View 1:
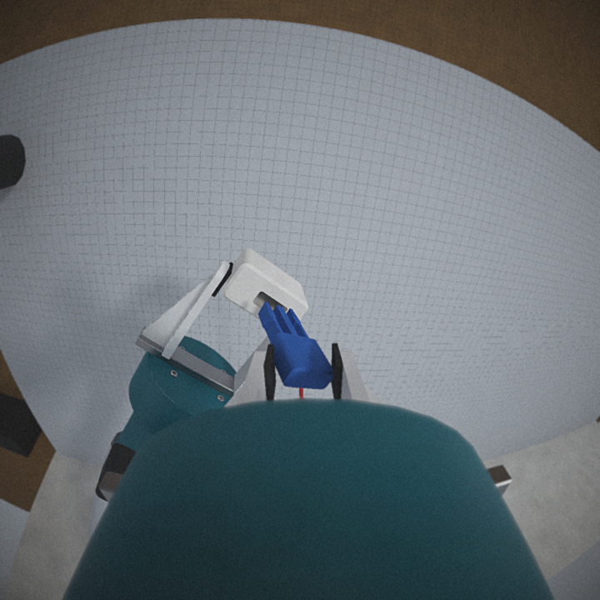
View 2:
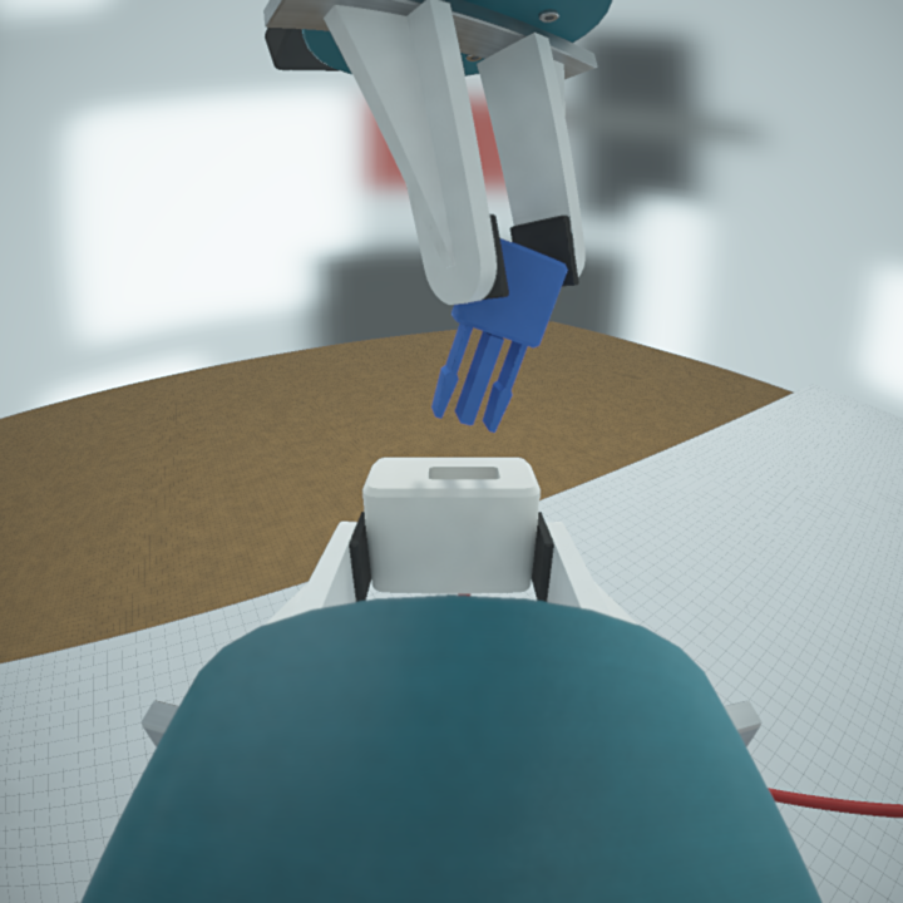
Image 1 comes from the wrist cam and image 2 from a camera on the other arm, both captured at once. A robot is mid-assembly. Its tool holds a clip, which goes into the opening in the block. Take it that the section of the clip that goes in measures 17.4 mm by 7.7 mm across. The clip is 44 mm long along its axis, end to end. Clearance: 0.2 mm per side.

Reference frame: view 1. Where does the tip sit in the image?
[275, 311]
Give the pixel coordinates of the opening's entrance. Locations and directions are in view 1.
[270, 305]
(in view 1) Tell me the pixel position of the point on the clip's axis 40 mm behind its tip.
[307, 373]
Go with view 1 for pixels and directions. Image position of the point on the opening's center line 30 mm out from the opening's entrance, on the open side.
[273, 335]
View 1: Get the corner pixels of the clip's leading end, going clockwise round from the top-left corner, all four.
[265, 301], [292, 308], [284, 320], [257, 314]
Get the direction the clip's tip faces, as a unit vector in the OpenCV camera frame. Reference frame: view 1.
[-0.36, -0.57, 0.74]
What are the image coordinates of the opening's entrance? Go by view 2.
[463, 472]
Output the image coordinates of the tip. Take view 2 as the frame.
[462, 419]
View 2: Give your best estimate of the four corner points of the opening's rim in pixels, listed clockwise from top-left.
[429, 466], [497, 466], [500, 479], [427, 479]
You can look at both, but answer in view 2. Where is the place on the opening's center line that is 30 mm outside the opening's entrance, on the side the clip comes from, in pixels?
[465, 353]
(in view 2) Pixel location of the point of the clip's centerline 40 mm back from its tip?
[518, 265]
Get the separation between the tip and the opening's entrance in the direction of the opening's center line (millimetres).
12.9 mm
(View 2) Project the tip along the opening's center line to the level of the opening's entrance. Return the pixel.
[462, 467]
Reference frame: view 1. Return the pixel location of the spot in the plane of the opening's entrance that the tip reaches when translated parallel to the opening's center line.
[273, 300]
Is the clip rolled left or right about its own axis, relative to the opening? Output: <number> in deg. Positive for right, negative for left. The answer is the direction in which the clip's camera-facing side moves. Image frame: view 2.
10
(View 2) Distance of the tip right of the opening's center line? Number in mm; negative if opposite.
-0.4
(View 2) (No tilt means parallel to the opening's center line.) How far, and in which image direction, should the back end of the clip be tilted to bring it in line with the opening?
18° to the left
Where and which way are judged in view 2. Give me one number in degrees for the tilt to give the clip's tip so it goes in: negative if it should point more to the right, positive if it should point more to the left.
-18°
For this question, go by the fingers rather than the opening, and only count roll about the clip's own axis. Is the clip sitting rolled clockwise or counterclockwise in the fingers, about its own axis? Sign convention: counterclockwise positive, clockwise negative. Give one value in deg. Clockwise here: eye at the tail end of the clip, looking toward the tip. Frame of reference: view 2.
-34
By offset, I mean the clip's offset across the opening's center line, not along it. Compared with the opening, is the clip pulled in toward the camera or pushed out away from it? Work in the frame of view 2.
Pushed out
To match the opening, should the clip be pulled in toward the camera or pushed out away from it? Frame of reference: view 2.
Pulled in
